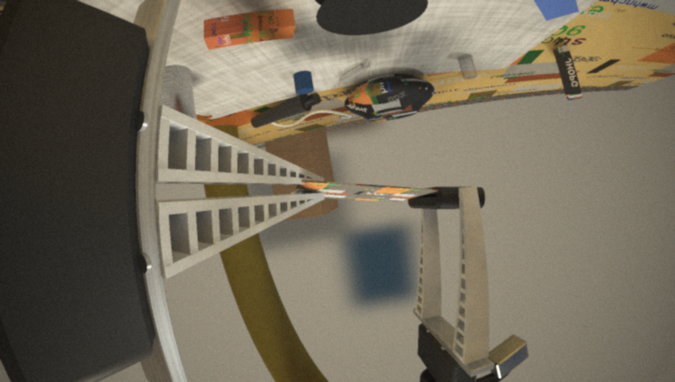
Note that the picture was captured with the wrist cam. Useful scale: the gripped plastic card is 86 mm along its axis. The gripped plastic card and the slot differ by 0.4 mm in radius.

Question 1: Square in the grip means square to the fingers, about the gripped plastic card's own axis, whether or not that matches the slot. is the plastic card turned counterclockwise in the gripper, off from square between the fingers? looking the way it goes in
yes
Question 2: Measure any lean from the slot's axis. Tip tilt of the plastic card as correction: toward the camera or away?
As correction, the tip should be tilted 13° toward the camera.
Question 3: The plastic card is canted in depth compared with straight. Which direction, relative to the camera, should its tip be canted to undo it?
Toward the camera
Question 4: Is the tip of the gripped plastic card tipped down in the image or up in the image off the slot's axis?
down
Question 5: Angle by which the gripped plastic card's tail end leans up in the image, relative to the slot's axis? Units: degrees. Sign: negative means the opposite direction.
+3
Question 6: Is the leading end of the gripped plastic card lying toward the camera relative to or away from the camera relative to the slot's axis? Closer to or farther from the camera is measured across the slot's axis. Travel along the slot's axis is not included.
toward
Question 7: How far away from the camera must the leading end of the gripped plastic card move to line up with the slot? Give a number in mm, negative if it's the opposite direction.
+8.9
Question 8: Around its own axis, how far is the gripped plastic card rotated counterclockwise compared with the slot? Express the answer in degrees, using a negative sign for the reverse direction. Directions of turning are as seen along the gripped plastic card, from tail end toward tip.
+7
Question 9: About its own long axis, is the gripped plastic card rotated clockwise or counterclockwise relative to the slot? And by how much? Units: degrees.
7° counterclockwise
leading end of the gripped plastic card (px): [415, 196]
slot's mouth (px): [421, 196]
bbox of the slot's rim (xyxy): [409, 193, 435, 198]
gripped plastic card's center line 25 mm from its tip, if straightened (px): [382, 196]
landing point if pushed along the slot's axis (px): [425, 196]
